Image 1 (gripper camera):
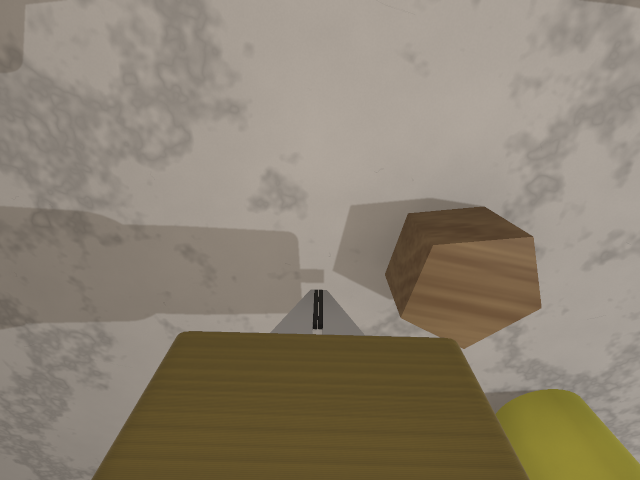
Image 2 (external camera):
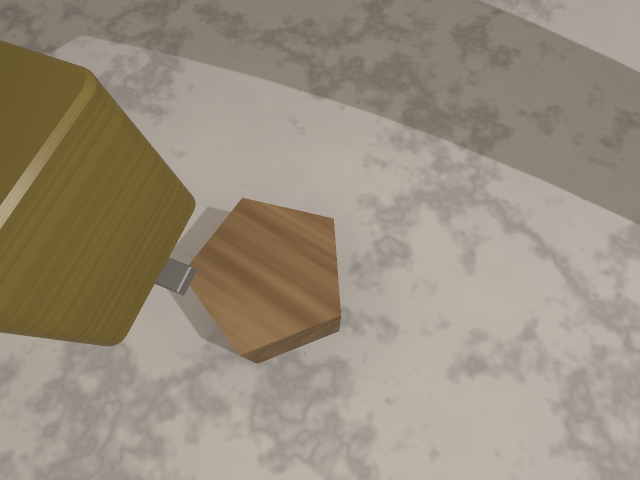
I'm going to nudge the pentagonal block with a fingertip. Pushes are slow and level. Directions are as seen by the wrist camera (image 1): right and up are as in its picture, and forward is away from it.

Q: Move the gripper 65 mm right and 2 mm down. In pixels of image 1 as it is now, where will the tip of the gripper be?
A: (433, 295)

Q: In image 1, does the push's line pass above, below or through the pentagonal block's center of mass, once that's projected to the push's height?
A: Below it

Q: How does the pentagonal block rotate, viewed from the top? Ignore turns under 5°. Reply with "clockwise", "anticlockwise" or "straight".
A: anticlockwise
